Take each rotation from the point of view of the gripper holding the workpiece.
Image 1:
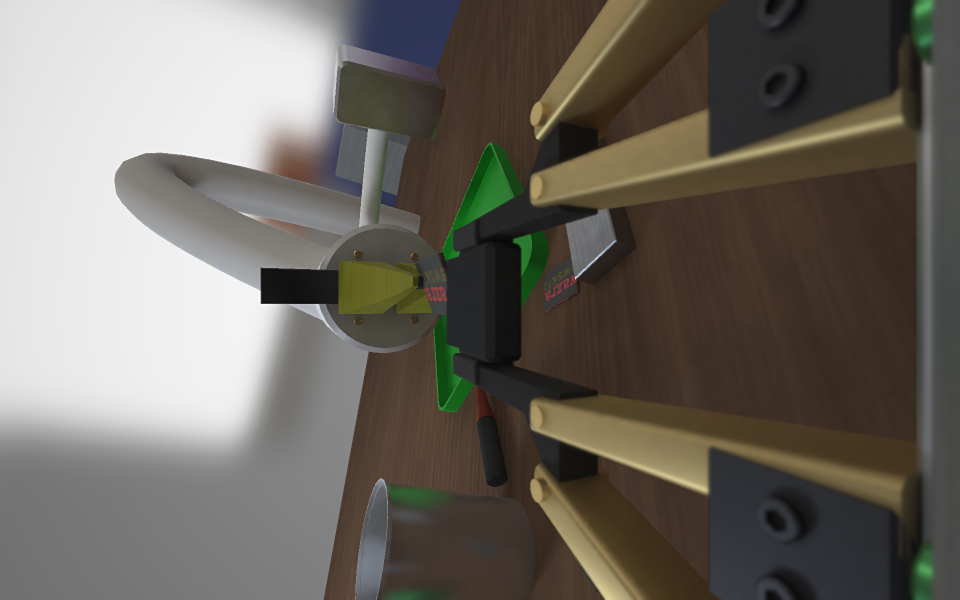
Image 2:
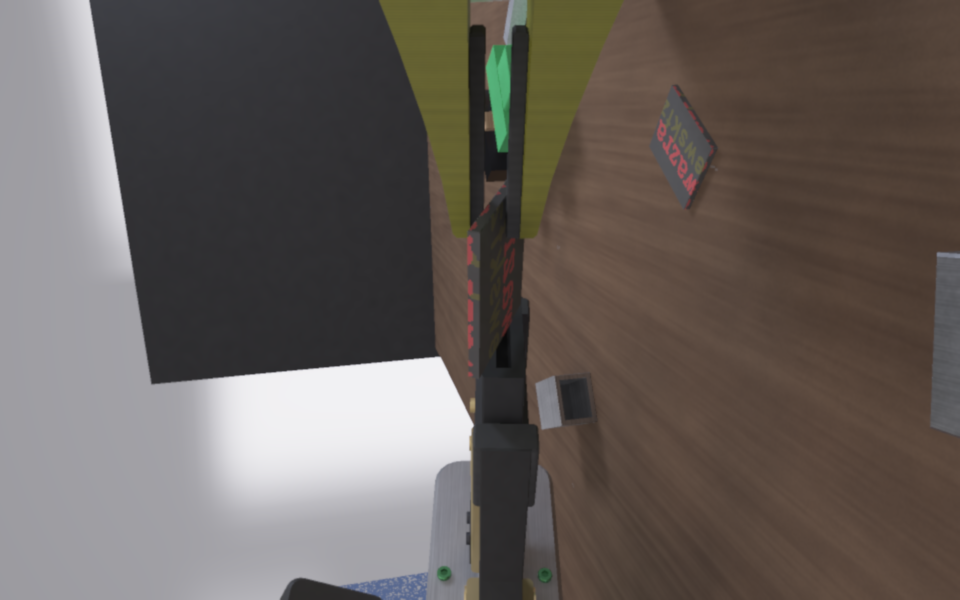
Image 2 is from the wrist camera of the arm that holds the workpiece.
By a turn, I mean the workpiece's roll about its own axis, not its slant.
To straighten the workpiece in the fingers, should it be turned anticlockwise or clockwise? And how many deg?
21° anticlockwise
